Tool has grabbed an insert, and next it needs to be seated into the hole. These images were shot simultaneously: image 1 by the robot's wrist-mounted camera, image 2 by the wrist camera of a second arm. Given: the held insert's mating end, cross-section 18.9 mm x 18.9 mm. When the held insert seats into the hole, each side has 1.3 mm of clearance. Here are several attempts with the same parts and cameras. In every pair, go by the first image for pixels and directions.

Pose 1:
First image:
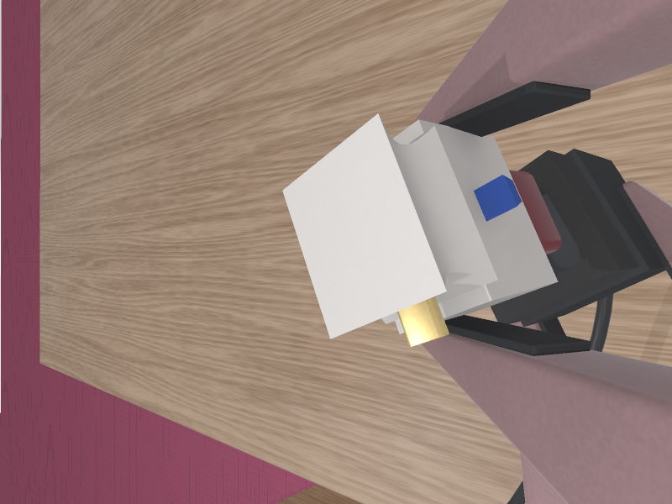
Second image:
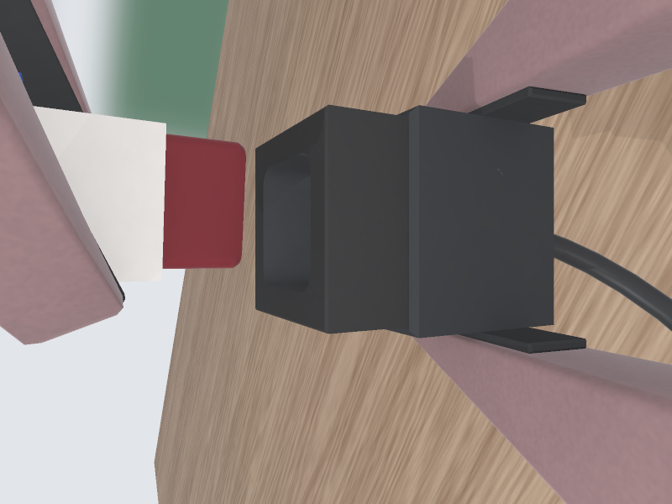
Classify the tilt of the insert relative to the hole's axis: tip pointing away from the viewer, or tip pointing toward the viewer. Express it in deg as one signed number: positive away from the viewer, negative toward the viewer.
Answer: 2

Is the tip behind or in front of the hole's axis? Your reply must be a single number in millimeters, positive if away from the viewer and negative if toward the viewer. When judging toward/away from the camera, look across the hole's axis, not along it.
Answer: -1.3

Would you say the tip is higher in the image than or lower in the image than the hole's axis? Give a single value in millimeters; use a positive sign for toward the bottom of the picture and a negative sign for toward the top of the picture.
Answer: -4.0

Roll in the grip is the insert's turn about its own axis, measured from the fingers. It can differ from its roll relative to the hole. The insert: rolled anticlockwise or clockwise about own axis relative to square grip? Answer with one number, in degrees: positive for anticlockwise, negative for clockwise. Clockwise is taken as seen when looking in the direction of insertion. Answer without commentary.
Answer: 22

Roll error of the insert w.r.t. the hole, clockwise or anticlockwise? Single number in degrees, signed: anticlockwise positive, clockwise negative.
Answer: -6

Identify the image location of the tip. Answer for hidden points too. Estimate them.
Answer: (510, 225)

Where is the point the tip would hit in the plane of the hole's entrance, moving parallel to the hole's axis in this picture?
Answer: (528, 225)

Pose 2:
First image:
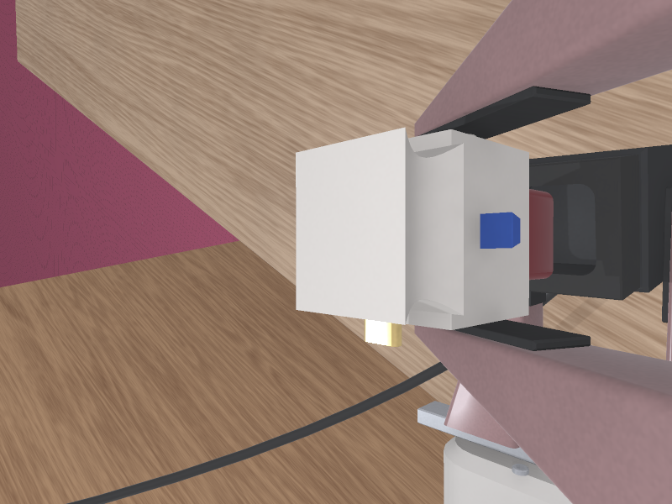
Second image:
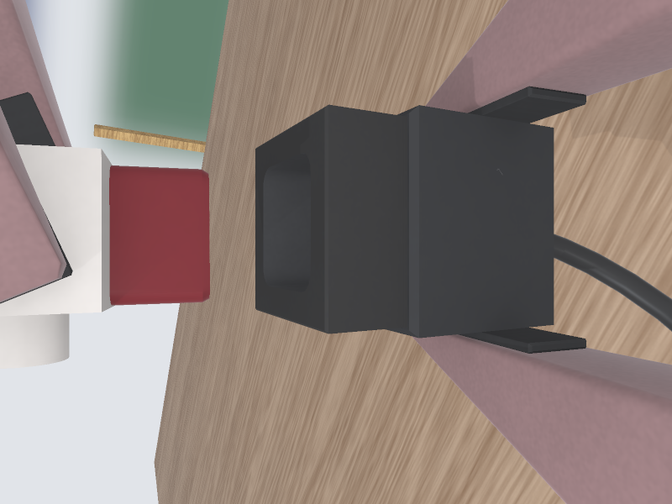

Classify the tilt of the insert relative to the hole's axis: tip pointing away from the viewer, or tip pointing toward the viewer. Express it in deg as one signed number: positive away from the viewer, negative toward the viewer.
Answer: 3

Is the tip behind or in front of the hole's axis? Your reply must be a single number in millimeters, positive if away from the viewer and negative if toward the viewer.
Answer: 2.2

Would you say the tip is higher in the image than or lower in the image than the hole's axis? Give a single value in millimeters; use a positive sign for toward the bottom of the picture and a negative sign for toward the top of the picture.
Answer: -1.2

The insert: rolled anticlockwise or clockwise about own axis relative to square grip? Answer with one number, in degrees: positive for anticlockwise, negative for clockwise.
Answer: 0

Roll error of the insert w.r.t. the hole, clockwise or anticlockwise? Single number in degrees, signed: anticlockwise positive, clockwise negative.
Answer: 2

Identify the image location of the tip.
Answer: (513, 236)

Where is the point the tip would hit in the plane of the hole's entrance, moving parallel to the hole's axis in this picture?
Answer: (538, 228)

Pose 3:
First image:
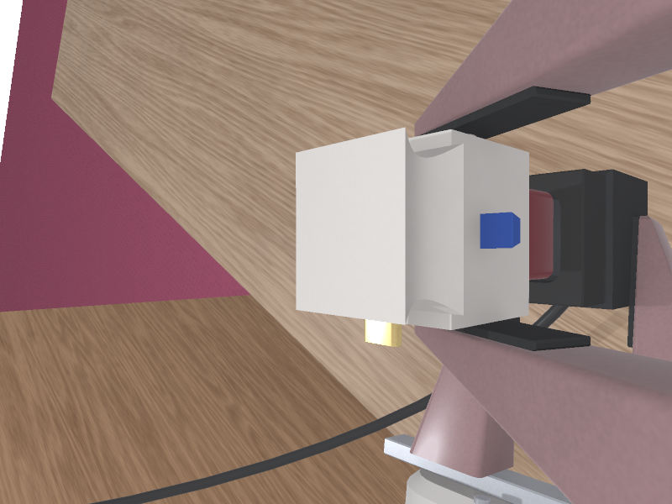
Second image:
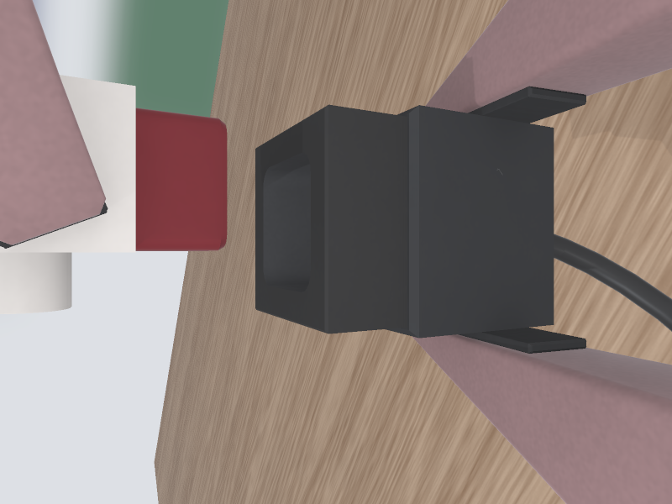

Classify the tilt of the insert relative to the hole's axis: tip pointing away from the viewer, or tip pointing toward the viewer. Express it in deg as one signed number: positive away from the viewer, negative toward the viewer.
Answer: 0

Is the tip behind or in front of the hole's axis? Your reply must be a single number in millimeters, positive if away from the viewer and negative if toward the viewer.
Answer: -5.0

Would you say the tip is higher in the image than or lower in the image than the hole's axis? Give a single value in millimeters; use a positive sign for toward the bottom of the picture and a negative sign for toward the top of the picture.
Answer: -0.7

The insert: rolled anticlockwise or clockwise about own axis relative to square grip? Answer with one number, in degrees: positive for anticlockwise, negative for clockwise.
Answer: 0

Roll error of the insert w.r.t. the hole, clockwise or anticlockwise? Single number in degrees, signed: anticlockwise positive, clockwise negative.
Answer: 0

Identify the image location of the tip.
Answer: (513, 236)

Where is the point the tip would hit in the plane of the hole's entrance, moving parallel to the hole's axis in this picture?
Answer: (537, 237)

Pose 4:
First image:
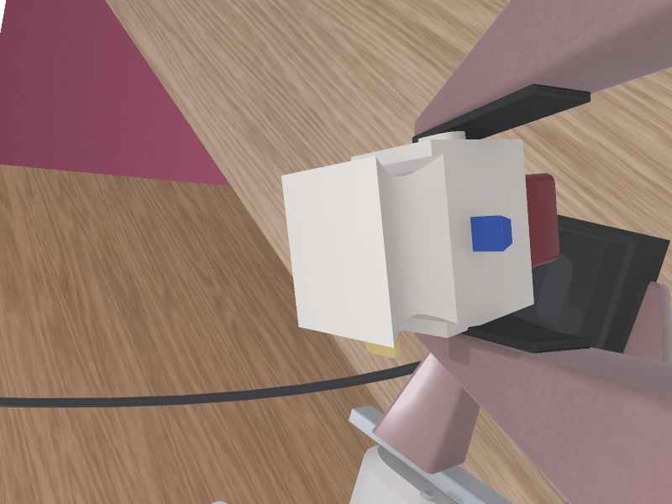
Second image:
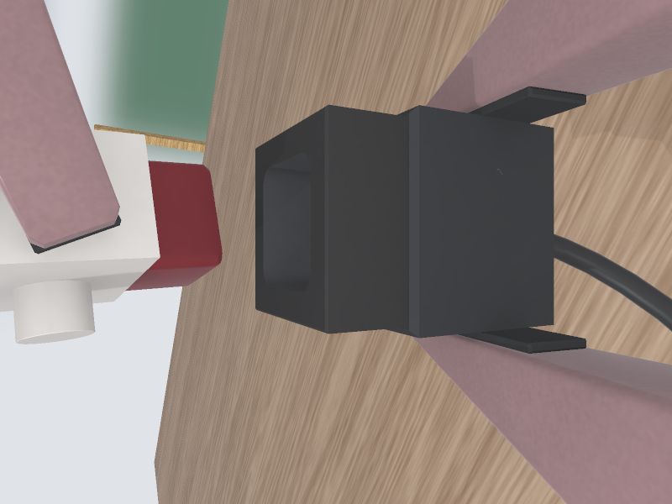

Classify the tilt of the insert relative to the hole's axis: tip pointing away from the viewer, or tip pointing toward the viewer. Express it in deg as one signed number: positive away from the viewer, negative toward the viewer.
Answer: -5

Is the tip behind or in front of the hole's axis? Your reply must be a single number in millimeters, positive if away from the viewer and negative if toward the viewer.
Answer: -4.9

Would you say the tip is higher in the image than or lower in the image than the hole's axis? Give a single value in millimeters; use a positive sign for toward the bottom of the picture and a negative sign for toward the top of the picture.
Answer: -16.3

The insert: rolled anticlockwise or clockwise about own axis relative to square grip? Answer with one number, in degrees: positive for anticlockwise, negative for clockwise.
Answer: 0

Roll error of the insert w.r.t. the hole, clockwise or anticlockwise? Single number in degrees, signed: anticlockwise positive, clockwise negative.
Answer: 16

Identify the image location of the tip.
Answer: (518, 218)

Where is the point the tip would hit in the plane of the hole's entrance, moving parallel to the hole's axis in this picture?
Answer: (539, 220)

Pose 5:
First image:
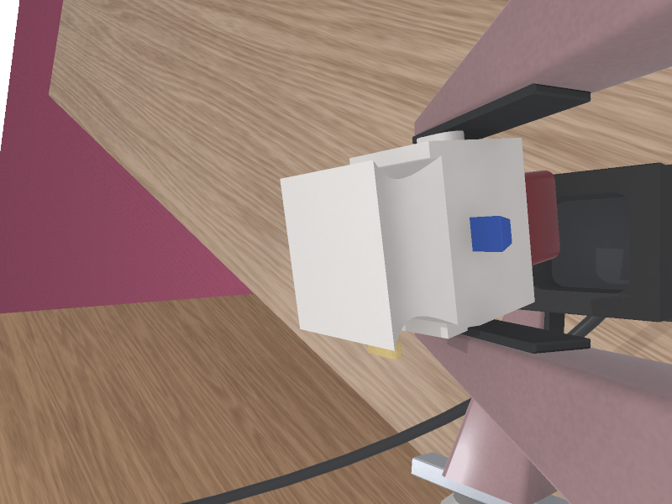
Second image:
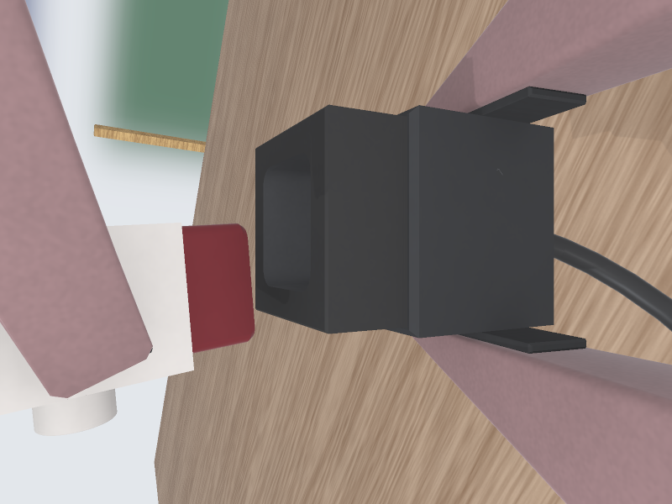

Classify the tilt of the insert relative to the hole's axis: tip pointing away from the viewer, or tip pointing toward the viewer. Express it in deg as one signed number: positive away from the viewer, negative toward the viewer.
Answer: -4

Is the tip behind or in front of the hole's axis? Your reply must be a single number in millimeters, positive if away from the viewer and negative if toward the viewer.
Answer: 10.0

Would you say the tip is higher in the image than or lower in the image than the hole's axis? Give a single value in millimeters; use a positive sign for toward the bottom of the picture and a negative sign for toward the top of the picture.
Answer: -5.2

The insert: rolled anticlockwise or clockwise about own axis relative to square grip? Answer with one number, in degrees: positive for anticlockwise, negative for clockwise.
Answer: 0

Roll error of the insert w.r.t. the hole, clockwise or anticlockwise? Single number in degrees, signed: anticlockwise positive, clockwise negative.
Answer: 0

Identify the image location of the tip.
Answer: (518, 216)

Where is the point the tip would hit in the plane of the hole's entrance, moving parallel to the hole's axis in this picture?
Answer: (534, 217)

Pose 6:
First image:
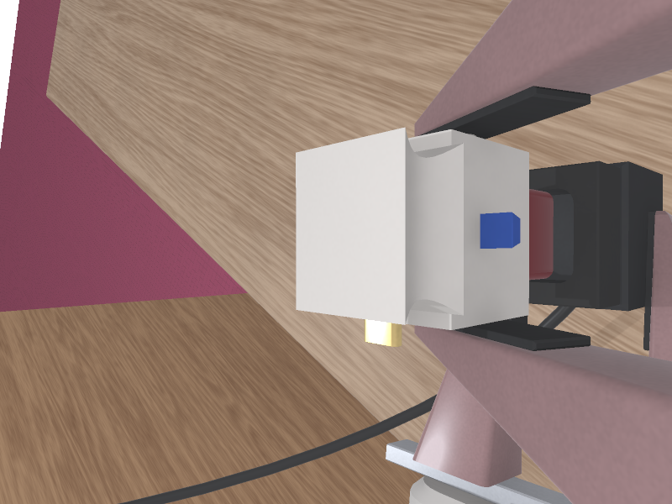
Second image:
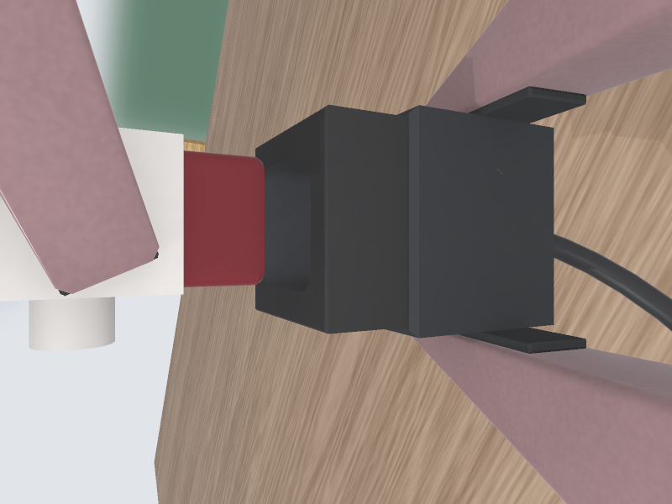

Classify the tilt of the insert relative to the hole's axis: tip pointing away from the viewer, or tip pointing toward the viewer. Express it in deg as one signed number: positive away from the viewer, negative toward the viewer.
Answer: 0

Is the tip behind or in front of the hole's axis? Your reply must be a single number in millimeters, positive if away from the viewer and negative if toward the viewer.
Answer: 0.0

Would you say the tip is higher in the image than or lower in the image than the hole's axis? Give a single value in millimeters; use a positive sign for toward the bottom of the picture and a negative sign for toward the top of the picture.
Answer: 0.0

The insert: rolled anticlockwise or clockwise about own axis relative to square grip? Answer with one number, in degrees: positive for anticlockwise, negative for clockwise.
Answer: 0

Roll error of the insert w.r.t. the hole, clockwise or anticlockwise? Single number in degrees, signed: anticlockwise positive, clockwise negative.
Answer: 0

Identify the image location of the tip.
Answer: (513, 236)

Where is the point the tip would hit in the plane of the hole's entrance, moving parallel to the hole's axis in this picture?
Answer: (526, 236)
